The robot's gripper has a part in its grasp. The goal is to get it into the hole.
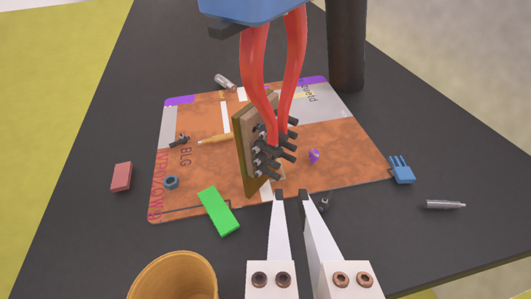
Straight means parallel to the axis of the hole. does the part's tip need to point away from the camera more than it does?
yes
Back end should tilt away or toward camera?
toward
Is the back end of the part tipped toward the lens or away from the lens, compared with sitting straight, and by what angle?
Away from the lens, 11°
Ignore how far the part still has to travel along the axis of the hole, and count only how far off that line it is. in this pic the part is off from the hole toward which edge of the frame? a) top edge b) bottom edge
a
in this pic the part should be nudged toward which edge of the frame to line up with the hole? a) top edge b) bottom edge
b
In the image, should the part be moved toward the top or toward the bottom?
Bottom
